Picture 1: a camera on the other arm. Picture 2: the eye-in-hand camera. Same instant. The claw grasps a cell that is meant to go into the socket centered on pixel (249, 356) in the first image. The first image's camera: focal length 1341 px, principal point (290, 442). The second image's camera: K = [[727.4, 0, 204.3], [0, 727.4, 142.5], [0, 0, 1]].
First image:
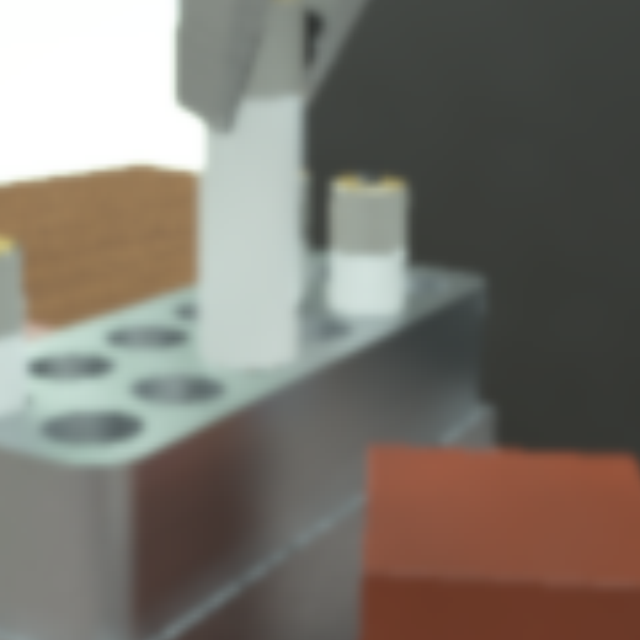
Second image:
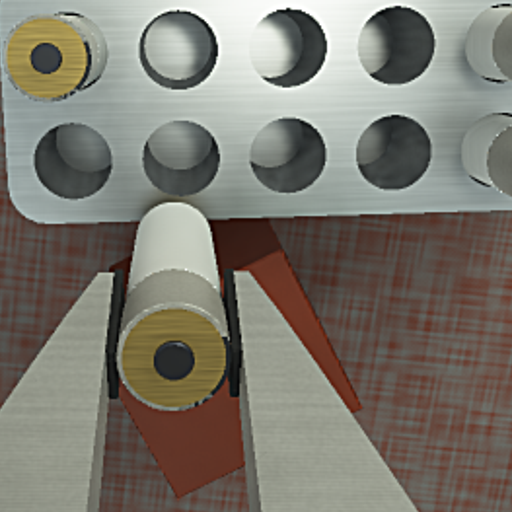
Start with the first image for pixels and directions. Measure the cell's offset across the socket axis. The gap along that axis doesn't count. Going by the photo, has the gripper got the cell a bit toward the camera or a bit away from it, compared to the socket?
A bit toward the camera, 34.7 mm.
